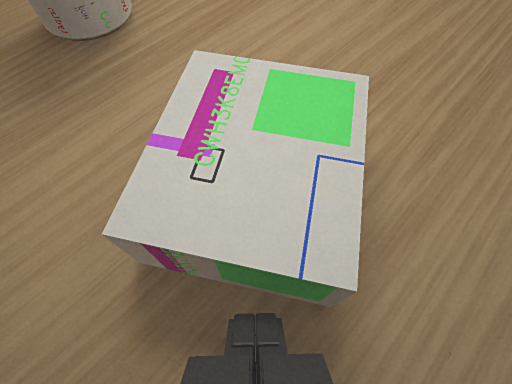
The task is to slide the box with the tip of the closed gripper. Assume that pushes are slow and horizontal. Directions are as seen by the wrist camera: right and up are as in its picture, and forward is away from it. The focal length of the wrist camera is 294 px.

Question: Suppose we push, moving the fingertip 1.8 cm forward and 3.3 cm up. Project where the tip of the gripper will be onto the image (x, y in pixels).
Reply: (255, 250)

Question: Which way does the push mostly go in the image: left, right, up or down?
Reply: up

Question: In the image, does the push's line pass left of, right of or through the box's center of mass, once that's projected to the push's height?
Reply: Through it

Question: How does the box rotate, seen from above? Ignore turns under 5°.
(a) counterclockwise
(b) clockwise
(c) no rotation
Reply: c
